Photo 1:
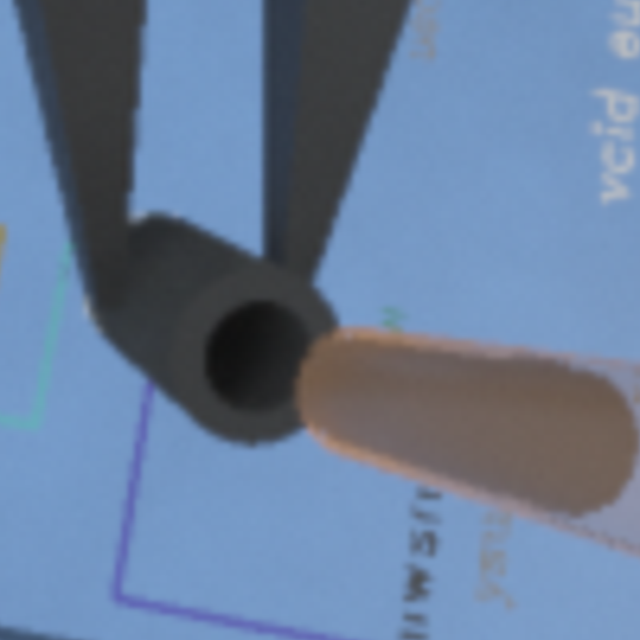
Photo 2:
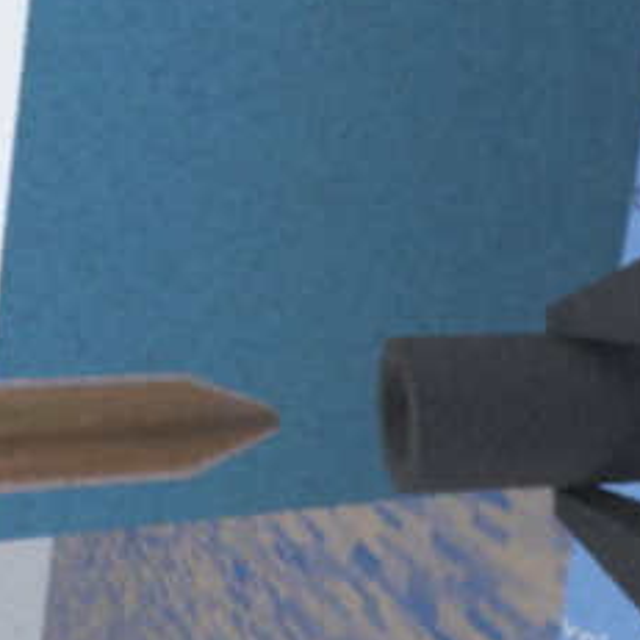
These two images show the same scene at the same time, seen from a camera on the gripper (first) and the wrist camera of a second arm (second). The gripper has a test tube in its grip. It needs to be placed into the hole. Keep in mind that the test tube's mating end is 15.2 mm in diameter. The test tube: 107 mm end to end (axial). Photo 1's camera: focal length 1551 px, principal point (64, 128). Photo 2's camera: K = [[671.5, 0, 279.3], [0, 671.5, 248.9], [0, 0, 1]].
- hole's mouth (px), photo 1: (258, 357)
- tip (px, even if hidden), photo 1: (314, 381)
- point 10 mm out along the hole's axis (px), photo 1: (284, 375)
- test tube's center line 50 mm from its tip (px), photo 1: (519, 429)
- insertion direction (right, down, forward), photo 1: [-0.22, -0.09, 0.97]
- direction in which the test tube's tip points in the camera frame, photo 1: [-0.22, 0.07, 0.97]
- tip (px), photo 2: (275, 419)
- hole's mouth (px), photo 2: (395, 413)
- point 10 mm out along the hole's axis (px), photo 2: (334, 415)
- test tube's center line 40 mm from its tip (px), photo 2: (2, 435)
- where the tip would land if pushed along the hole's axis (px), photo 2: (398, 415)
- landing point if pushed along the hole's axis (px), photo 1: (259, 345)
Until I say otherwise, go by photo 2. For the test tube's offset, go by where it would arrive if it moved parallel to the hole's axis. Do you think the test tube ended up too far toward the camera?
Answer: Yes
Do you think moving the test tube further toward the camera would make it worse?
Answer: Yes
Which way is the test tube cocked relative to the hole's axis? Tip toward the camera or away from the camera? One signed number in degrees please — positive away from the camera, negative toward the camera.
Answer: 9
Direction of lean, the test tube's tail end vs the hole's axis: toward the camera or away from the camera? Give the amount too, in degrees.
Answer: toward, 9 deg
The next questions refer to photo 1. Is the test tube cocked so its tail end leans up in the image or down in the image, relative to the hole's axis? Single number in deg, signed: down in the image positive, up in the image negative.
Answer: -9
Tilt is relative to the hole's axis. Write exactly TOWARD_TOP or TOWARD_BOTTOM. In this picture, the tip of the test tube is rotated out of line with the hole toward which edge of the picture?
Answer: TOWARD_BOTTOM
